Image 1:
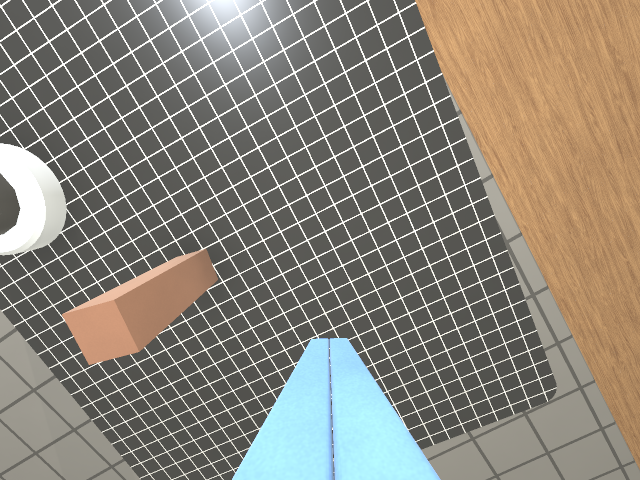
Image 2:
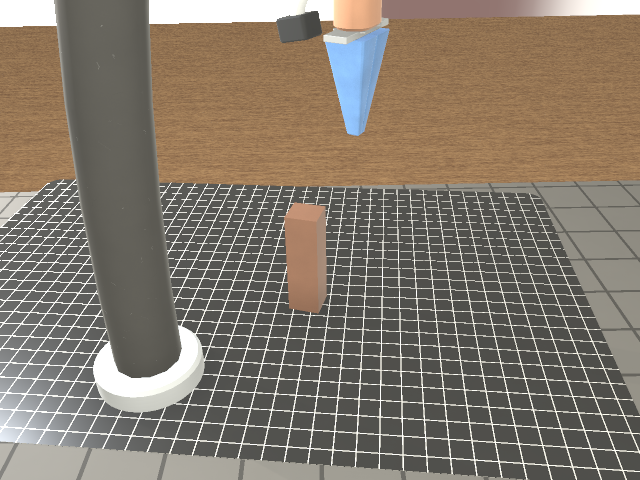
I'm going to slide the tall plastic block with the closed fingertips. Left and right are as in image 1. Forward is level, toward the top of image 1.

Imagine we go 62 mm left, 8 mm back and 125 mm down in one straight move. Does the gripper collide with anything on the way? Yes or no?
No
